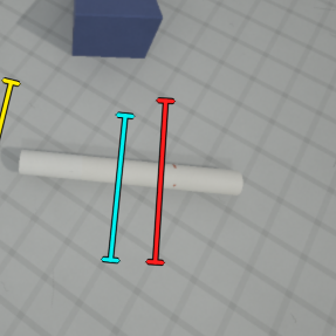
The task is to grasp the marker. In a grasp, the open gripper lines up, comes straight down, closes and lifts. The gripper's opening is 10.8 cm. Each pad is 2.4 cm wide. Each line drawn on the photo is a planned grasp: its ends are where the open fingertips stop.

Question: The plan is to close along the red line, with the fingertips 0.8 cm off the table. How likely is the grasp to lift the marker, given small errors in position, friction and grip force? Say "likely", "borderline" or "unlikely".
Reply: likely
